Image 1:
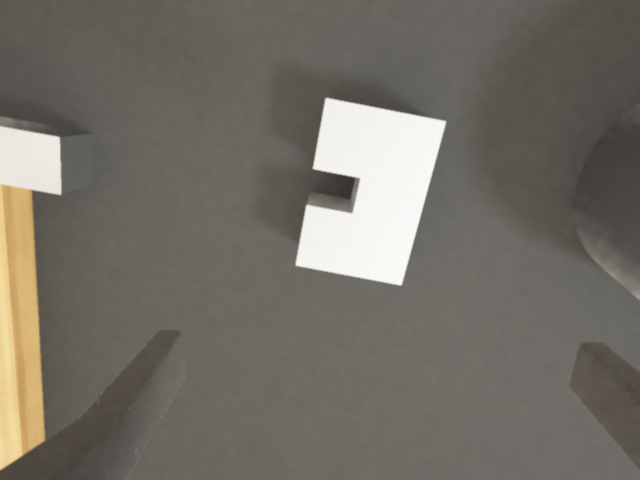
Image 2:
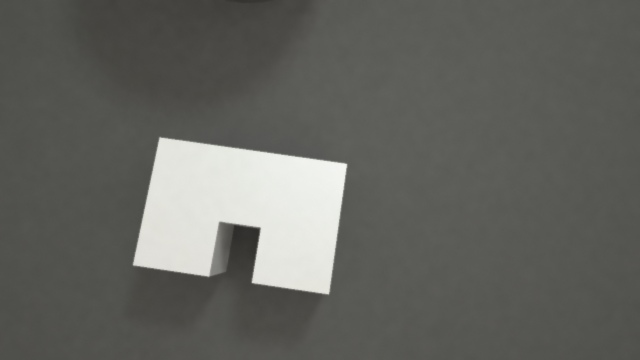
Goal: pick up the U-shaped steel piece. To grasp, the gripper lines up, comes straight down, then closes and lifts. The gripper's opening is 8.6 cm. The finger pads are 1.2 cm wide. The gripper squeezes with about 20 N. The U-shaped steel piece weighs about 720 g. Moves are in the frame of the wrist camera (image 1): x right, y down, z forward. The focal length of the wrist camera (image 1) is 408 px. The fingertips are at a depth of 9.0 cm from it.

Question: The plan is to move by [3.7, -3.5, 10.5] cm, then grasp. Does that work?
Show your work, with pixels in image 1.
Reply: Open fingertips: [333, 220] and [514, 224]
Their height above the table: 1.1 cm
Way in: a finger hits the U-shaped steel piece at [321, 243].
Answer: No

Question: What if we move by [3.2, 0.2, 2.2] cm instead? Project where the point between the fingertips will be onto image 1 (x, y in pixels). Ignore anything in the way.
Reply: [482, 345]

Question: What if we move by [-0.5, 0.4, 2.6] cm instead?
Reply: [347, 347]

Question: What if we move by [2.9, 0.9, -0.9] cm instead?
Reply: [529, 418]

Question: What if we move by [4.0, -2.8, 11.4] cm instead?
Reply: [424, 237]

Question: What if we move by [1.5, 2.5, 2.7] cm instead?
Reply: [416, 421]

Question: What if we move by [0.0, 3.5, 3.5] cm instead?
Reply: [360, 440]

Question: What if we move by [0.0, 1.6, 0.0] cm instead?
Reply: [376, 430]

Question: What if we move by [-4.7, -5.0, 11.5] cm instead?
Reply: [250, 193]
